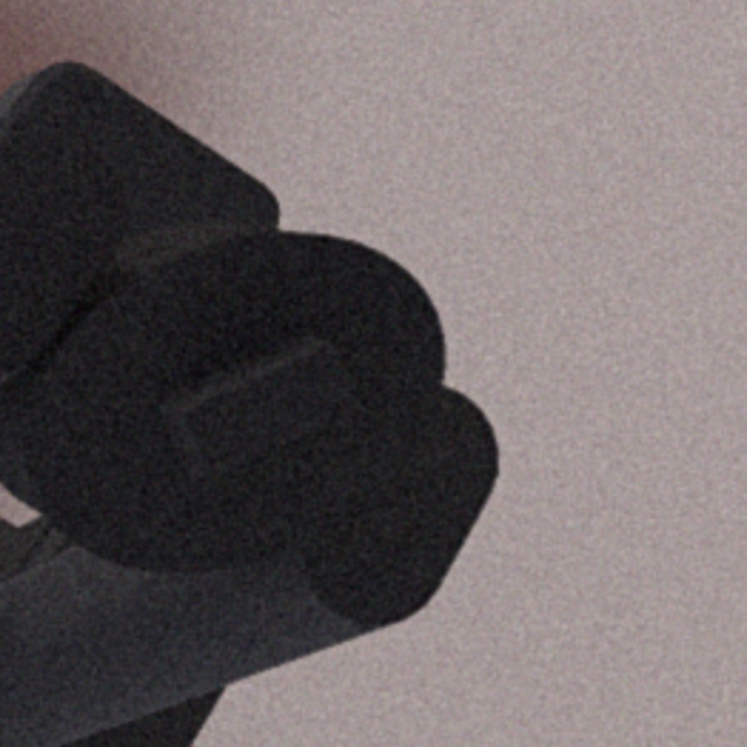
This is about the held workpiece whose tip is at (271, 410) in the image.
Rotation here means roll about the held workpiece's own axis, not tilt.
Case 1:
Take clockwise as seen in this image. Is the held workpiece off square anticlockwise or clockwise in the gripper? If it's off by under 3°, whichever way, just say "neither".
Clockwise
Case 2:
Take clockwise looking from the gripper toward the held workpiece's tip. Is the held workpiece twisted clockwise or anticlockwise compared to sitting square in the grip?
Anticlockwise
